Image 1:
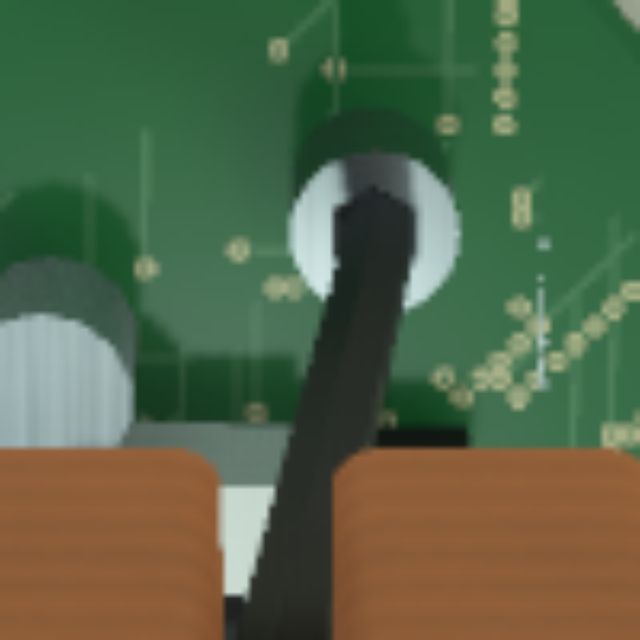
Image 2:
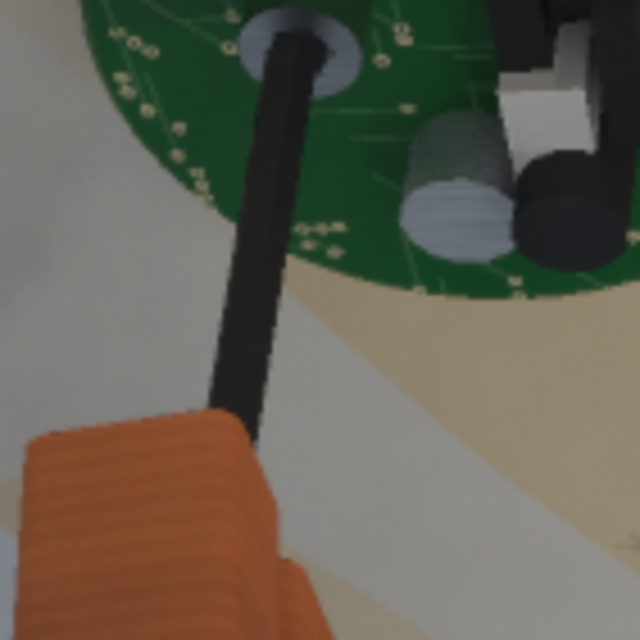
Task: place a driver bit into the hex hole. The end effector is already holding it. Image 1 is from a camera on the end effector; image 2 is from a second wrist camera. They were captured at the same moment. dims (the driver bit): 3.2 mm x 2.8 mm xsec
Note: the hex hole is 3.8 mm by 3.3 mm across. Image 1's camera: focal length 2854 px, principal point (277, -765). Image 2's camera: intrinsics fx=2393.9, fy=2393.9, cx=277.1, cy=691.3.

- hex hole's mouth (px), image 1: (374, 233)
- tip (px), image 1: (382, 229)
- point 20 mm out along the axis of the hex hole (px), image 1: (394, 472)
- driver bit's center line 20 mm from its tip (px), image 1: (328, 458)
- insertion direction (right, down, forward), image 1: [0.00, -0.09, 1.00]
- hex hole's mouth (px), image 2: (299, 53)
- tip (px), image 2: (292, 53)
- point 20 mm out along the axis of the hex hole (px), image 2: (242, 327)
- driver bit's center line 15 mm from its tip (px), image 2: (255, 278)
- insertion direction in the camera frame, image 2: [0.16, -0.87, 0.47]
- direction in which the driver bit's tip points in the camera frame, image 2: [0.14, -0.93, 0.34]
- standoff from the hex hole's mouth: 0 mm
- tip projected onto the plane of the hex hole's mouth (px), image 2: (292, 49)
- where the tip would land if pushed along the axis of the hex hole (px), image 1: (382, 225)
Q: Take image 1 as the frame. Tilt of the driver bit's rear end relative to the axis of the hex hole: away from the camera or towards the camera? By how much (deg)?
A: 1° towards
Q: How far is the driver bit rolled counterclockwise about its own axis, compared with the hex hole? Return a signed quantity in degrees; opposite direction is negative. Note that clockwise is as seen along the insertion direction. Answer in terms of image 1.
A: 1
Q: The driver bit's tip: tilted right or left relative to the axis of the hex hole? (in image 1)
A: right
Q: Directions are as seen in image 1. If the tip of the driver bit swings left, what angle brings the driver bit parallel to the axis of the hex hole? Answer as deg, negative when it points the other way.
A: 8
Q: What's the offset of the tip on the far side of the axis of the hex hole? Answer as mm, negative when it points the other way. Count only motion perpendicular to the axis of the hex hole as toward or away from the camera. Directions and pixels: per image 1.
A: 0
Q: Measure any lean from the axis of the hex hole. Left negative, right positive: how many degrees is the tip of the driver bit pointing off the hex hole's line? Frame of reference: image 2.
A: -2°
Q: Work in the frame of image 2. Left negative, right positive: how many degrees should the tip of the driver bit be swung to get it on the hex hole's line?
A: 2°
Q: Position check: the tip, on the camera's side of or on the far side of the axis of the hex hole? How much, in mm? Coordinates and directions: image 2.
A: 0 mm
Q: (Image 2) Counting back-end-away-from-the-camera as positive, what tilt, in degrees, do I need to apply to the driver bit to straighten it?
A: -8 degrees
